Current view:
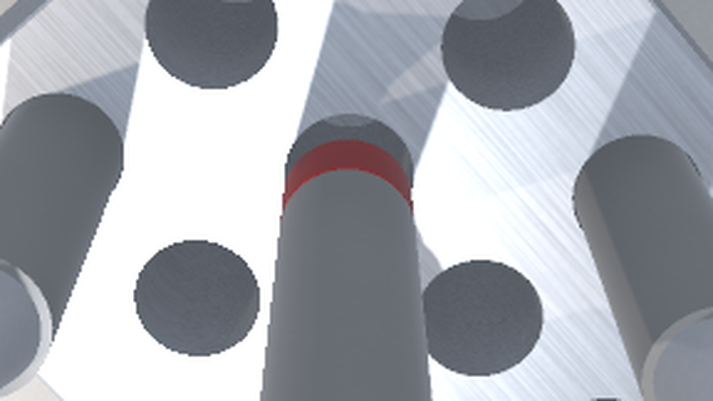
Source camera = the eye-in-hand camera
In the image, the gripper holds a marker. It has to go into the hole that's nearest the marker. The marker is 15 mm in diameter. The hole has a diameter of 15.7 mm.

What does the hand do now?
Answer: It's lined up and straight, so slide it straight in.
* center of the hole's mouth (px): (349, 176)
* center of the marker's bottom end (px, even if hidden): (347, 198)
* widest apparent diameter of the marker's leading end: 112 px
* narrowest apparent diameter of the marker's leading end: 104 px
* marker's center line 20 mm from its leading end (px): (347, 266)
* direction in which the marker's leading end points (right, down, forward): [0.01, -0.28, 0.96]
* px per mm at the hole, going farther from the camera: 7.9
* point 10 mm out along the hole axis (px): (348, 206)
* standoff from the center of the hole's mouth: 7 mm
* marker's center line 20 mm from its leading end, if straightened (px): (346, 266)
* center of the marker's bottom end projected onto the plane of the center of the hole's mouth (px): (347, 177)
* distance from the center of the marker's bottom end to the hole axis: 0 mm
